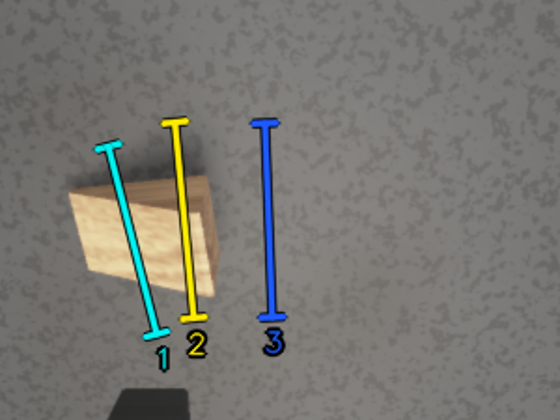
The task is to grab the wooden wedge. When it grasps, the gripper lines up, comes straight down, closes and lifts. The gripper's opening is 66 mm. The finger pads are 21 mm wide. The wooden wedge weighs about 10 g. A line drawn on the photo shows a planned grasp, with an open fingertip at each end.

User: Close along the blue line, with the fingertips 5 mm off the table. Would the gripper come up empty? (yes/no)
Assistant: yes
